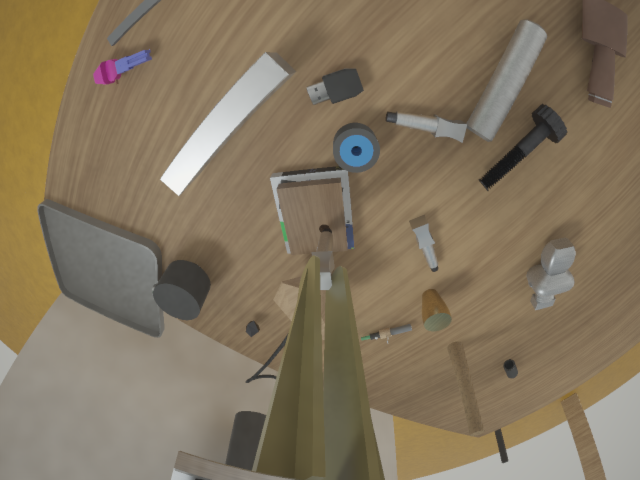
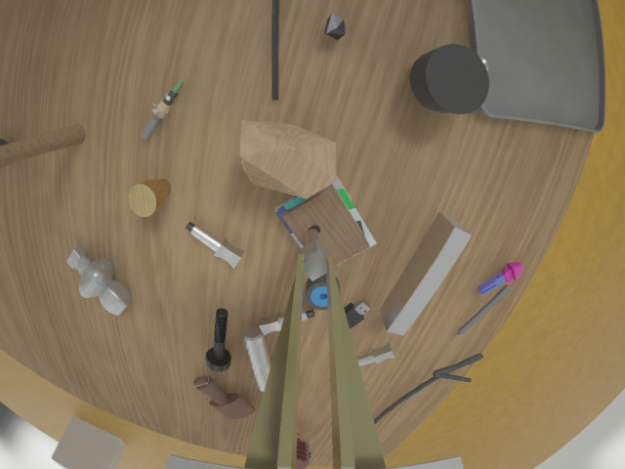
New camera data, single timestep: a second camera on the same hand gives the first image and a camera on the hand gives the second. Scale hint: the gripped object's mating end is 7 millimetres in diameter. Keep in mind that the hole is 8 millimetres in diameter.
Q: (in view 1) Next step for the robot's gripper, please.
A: Swing the gripped object's rear end 3 deg to the right, pivoting on its leading end. Shift the gripped object 2.3 mm to the left and 0.8 mm toward the viewer. Then push it straight in.
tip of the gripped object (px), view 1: (327, 232)
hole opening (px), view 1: (324, 229)
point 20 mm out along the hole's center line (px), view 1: (323, 245)
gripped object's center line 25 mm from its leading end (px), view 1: (324, 252)
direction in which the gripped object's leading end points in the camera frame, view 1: [0.09, -0.57, 0.82]
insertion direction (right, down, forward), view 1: [0.04, -0.58, 0.81]
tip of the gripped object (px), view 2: (311, 231)
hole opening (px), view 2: (315, 229)
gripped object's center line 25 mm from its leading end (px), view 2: (313, 246)
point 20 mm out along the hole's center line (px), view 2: (315, 241)
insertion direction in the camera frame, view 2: [0.00, -0.42, 0.91]
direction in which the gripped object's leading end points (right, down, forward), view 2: [-0.05, -0.42, 0.91]
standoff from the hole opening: 2.6 mm
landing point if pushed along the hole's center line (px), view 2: (311, 229)
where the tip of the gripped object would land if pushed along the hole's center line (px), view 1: (327, 230)
